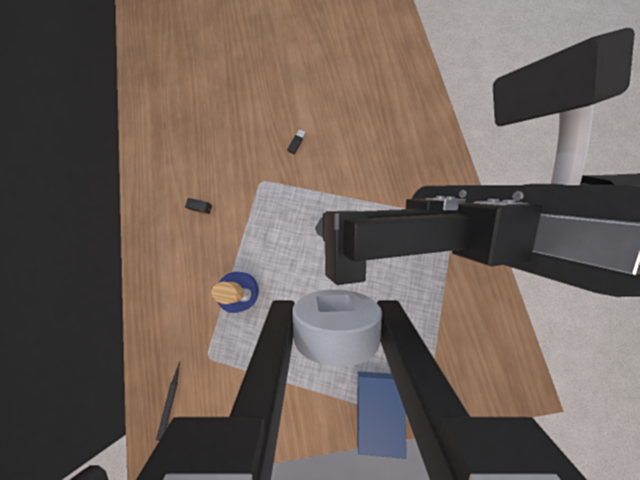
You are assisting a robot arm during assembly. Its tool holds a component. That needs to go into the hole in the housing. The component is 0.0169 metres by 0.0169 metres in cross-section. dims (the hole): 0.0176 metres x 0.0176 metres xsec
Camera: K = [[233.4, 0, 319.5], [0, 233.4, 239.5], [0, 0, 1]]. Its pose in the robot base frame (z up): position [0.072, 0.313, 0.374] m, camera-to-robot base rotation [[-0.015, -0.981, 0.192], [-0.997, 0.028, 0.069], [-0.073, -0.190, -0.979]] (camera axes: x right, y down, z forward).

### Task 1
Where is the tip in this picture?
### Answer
(344, 279)
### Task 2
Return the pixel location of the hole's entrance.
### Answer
(334, 302)
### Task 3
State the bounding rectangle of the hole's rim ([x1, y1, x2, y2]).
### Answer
[316, 294, 355, 312]
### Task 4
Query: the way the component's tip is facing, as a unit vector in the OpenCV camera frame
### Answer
[0.01, 0.99, 0.15]
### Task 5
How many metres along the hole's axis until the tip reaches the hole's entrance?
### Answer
0.0101 m
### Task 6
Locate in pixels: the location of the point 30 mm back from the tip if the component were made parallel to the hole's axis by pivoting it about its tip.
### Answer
(345, 222)
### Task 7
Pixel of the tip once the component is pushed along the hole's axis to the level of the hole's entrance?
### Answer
(344, 297)
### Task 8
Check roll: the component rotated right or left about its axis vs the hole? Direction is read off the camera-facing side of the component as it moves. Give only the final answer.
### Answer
Right
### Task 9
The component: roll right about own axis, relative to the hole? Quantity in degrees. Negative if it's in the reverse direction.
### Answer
14
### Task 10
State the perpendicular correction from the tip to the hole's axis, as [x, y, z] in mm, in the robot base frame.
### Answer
[-2.2, 5.1, 5.9]
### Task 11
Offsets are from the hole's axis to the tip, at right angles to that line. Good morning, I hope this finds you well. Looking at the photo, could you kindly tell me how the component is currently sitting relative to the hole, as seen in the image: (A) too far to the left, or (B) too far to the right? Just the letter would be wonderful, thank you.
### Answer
B
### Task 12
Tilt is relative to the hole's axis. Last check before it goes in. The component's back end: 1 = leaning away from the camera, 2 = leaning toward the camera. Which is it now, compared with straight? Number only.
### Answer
1
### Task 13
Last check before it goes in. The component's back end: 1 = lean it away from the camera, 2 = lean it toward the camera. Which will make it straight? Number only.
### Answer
2
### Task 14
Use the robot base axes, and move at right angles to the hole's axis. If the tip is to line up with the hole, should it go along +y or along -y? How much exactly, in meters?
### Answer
+y, 0.0051 m
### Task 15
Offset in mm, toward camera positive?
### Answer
-6.4 mm
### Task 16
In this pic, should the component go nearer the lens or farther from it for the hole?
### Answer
Nearer
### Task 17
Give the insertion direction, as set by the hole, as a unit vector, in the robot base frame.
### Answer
[-0.92, 0.04, -0.38]
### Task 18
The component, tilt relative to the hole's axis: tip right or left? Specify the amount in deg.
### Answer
0 deg
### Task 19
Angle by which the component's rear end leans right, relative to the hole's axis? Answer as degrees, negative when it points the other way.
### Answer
0
